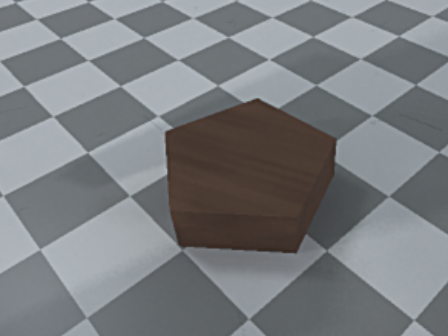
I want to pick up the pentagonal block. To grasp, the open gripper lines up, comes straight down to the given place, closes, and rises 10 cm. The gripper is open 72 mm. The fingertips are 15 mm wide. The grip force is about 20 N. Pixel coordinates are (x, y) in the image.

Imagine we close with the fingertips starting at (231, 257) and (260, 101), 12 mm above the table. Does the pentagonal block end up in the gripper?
Yes.
